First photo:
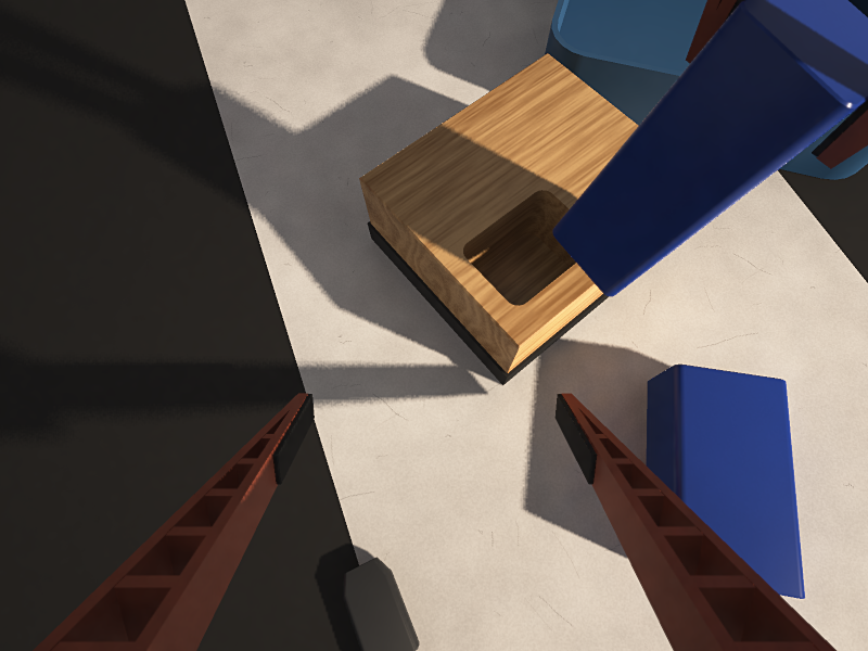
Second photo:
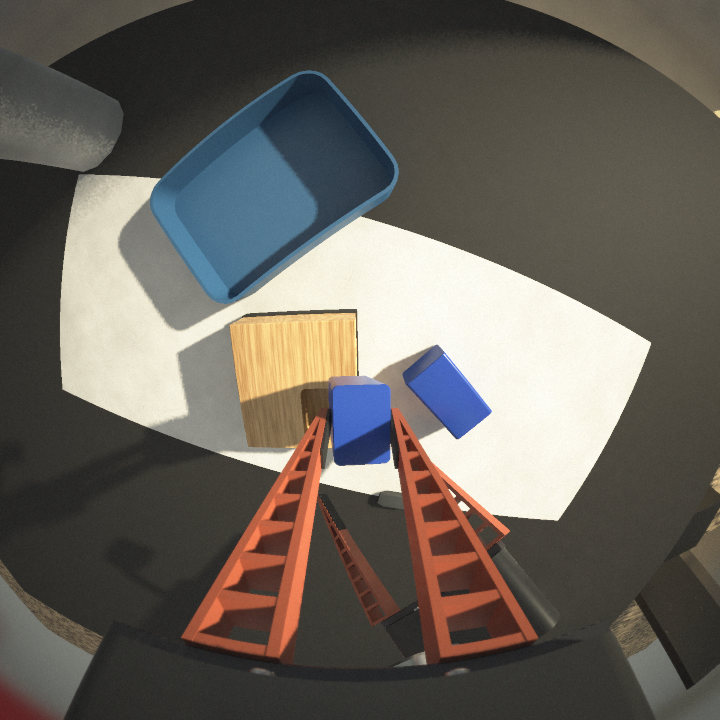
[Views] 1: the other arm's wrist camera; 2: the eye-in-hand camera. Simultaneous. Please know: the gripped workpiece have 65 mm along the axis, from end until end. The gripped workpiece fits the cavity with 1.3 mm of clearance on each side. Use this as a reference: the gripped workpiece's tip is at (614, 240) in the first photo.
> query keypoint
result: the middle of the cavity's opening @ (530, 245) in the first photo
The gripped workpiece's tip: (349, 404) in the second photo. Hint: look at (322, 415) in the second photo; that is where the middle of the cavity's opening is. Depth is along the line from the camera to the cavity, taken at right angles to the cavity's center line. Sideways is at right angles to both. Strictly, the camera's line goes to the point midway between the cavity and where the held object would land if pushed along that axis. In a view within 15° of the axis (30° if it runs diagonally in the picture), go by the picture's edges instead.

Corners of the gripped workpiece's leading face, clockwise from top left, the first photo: (549, 232), (620, 189), (674, 248), (607, 299)
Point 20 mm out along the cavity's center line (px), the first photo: (542, 209)
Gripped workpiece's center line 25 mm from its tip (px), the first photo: (674, 183)
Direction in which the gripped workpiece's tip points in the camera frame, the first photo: [-0.28, 0.40, 0.87]
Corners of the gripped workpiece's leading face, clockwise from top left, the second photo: (328, 377), (368, 376), (369, 431), (330, 433)
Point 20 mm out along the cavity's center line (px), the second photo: (319, 429)
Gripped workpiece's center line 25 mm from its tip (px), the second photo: (353, 411)
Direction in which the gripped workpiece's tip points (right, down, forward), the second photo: [-0.12, -0.03, 0.99]
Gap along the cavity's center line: 13 mm
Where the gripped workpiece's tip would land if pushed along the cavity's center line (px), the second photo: (349, 396)
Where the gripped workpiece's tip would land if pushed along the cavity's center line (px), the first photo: (601, 261)
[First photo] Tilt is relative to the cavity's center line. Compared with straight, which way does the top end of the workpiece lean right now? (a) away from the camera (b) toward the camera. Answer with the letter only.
a
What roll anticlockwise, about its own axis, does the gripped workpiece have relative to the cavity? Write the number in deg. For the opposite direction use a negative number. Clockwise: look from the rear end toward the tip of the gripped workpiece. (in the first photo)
-1
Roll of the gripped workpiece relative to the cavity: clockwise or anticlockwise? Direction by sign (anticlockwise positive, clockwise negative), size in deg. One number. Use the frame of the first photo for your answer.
-1
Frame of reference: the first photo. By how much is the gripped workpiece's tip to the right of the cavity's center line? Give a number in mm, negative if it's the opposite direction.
23
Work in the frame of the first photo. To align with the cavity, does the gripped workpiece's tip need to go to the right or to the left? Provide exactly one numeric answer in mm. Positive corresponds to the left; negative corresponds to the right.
23
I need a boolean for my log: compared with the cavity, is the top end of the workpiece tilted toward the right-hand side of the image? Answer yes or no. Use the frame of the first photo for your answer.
yes
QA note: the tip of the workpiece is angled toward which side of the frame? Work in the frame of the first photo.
Left
